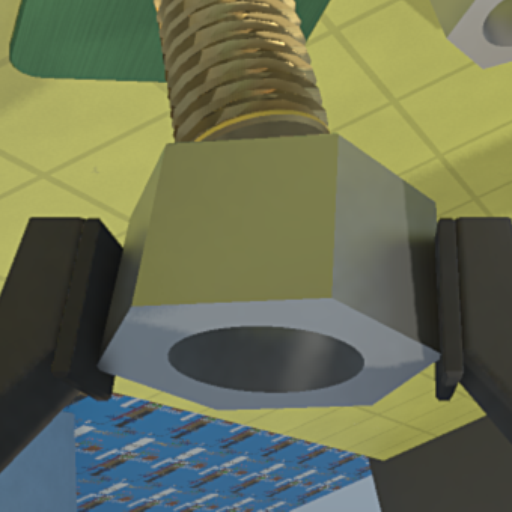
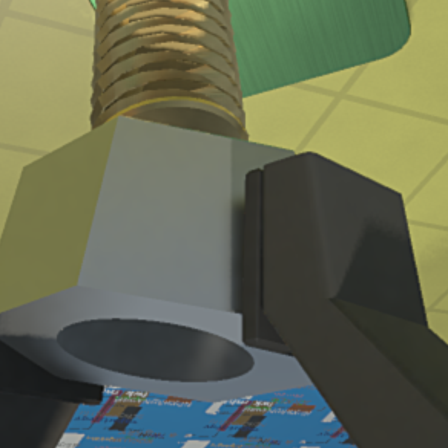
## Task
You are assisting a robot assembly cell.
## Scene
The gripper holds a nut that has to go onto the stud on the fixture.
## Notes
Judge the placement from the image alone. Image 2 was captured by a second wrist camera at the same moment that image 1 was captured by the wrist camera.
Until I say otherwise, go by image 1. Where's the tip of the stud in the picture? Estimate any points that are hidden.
(258, 163)
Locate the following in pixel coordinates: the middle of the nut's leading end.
(280, 208)
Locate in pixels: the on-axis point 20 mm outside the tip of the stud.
(285, 295)
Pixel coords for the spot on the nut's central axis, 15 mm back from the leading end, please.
(270, 317)
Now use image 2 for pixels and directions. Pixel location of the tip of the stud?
(170, 155)
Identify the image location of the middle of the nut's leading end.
(182, 195)
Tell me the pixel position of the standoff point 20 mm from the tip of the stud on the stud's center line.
(177, 282)
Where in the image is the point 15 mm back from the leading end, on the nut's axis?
(163, 307)
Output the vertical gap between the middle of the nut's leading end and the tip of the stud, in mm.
7.8
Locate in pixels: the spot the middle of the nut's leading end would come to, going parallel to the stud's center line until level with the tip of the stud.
(179, 150)
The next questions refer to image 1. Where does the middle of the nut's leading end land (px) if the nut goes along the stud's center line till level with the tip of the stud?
(270, 160)
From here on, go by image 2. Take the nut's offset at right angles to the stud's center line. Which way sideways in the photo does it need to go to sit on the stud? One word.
left
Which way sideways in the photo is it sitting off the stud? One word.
right
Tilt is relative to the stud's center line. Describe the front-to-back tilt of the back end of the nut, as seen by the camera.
Leaning away from the camera
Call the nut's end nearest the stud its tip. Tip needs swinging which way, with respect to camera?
Away from the camera.
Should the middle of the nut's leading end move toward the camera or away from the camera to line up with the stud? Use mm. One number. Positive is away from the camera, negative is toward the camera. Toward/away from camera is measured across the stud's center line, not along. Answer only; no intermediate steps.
1.1
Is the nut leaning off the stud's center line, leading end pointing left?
No
